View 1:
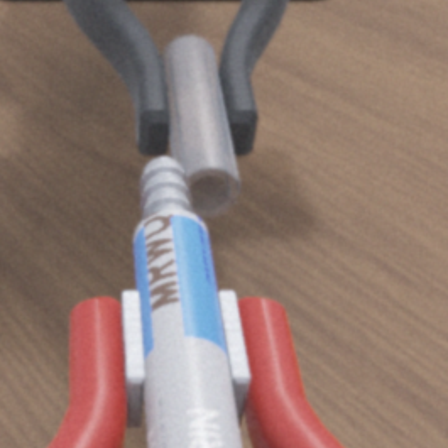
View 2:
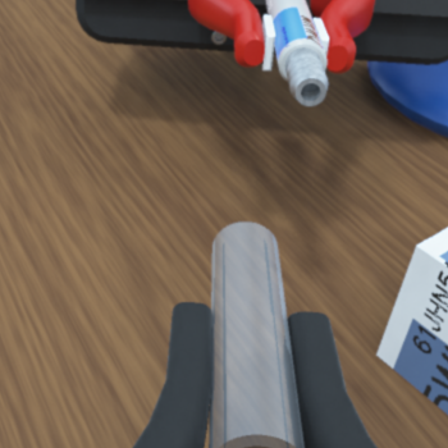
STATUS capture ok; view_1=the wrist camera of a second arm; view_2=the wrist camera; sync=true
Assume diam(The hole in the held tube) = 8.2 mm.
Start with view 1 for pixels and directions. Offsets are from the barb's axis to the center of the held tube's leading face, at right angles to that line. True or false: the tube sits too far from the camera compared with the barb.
True
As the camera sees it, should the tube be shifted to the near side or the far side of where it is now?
the near side
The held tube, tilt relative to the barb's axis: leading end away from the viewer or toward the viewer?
Away
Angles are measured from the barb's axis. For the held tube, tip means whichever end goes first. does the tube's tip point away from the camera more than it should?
yes
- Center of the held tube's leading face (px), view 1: [208, 193]
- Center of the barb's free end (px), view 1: [163, 174]
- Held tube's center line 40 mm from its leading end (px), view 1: [191, 82]
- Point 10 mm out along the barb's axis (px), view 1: [159, 139]
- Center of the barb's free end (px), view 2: [310, 92]
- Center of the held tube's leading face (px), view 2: [244, 248]
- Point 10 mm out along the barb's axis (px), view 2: [316, 112]
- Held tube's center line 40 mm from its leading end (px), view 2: [254, 413]
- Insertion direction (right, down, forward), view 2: [0.07, -0.49, 0.87]
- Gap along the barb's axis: 25.2 mm
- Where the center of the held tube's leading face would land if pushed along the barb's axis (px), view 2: [241, 181]
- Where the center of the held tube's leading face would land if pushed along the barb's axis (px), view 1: [223, 279]
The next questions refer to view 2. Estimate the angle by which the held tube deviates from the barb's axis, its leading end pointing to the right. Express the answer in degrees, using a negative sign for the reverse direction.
-1
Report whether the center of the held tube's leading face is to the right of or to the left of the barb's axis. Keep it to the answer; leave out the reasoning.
Left
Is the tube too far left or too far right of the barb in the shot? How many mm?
Left, 16.7 mm
